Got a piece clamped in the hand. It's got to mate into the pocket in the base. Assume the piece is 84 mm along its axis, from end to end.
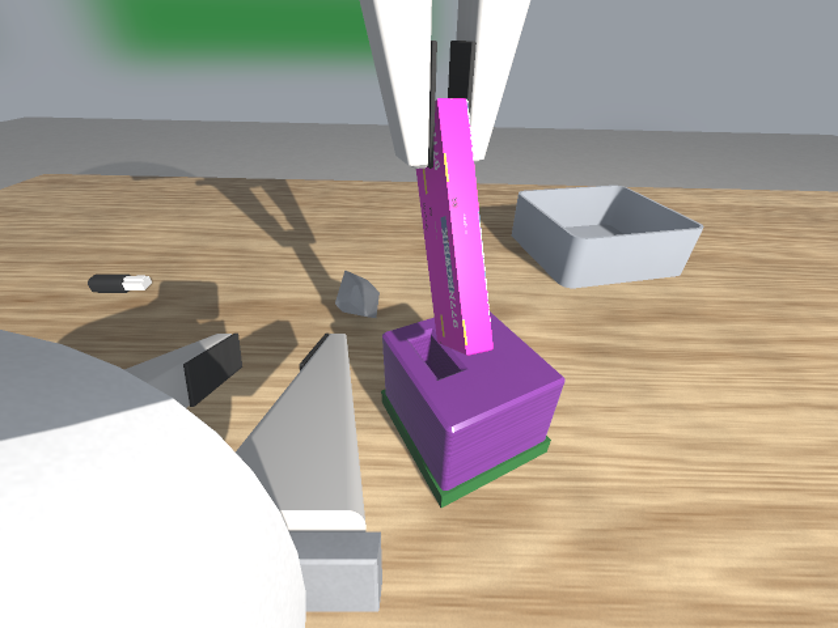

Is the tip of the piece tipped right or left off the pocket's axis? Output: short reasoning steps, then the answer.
Tip at (463, 346)
50 mm back along its center line: (448, 213)
If it were straight, that would be at (476, 222)
The difference has a component of 28.2 px left
At about 3.0 px/mm, that's 28.2 / 3.0 = 9.4 mm
Its back end leans asin(9.4 / 50) = 11° that way, so its tip points right
Answer: Right
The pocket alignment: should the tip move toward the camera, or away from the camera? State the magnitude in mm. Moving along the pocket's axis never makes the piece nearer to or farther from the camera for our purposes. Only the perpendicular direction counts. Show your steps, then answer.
Tip at (463, 346), pocket at (434, 352)
Gap along the axis ≈ 21.9 mm
Pushed straight in, it lands at (459, 385)
Its miss has a component of 31.4 px toward the camera
Scale that way ≈ 1.61 px/mm
Offset = 31.4 / 1.61 = 19.5 mm
Answer: Away, 19.5 mm
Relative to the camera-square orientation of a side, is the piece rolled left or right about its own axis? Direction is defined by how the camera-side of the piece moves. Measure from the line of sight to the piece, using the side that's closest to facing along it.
Right
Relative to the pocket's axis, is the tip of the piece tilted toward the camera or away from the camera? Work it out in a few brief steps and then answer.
If it were straight, the piece would be seen about 49° from end-on
It's seen about 76° from end-on
Its back end leans 76 - 49 = 27° away from the camera, so its tip points toward the camera
Answer: Toward
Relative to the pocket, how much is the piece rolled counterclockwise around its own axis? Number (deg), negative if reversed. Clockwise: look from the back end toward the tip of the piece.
-6
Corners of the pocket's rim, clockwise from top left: (409, 338), (431, 331), (461, 367), (438, 376)
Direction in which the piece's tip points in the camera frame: [0.13, 0.98, 0.14]
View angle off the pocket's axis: 48°
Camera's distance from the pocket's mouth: 17.5 cm
